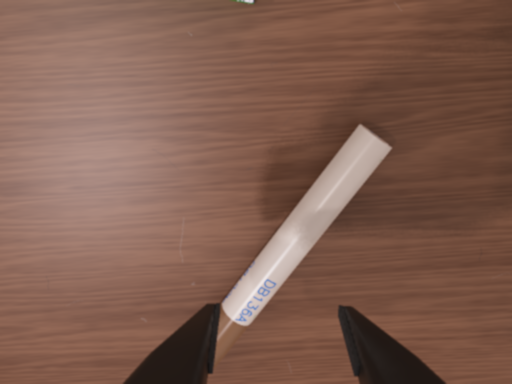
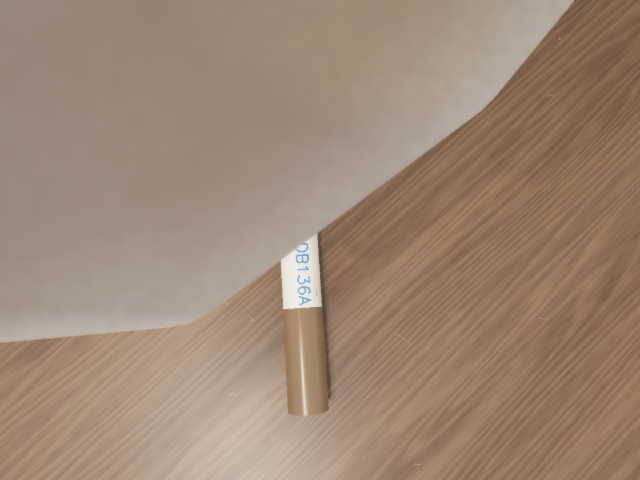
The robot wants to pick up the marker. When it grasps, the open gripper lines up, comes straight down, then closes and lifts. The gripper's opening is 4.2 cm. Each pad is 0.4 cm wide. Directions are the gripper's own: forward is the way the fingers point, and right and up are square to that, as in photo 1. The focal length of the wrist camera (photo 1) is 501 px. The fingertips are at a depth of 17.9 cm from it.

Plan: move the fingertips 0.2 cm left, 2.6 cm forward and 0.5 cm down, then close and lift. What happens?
The fingers miss it, and close on air.

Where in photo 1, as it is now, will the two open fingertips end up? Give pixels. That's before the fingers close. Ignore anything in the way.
(220, 284) and (322, 286)

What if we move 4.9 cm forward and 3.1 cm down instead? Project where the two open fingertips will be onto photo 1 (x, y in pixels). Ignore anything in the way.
(227, 307) and (317, 309)

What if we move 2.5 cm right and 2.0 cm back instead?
(293, 344) and (425, 346)

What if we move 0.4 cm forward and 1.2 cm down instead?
(221, 330) and (333, 332)
